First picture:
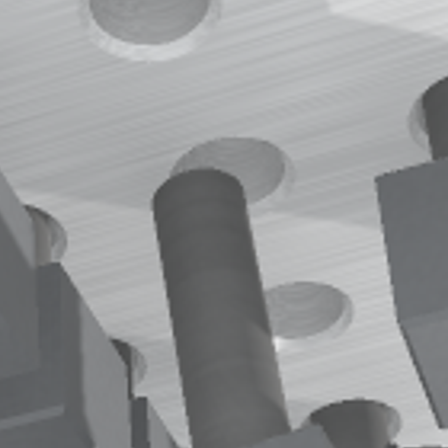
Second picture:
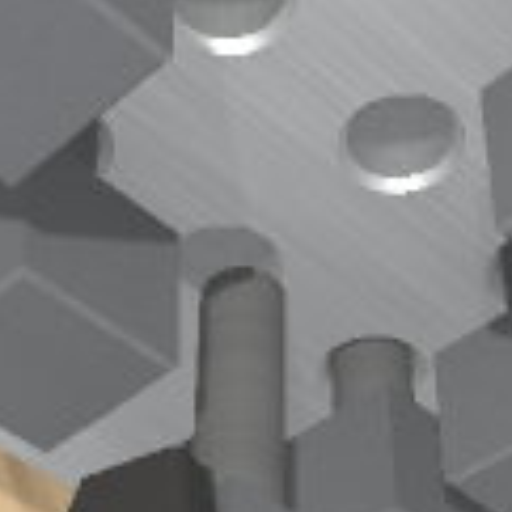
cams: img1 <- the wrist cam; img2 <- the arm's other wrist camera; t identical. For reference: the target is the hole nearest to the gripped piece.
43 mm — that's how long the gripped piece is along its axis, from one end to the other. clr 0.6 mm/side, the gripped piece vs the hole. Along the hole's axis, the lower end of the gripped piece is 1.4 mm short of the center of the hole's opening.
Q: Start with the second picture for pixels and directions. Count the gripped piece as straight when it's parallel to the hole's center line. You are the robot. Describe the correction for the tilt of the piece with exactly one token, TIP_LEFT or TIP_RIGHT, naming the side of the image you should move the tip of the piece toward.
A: TIP_LEFT
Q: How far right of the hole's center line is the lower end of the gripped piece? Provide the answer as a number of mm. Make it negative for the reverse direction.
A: 1.7
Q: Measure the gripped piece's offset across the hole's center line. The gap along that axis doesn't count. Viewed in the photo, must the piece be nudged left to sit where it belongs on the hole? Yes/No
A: Yes
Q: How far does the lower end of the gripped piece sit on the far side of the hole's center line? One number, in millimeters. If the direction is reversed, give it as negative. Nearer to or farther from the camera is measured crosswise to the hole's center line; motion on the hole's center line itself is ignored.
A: 2.4
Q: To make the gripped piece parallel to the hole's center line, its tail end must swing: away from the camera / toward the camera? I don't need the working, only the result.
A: away
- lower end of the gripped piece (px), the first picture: (198, 200)
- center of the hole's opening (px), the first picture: (232, 180)
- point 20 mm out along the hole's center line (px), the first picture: (253, 380)
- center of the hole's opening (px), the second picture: (223, 267)
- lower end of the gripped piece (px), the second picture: (243, 298)
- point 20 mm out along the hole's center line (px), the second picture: (224, 447)
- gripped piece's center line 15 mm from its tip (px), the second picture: (239, 424)
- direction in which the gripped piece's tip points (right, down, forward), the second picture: [0.04, -0.82, 0.57]
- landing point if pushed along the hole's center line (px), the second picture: (242, 286)
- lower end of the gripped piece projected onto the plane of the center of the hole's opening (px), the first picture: (196, 186)
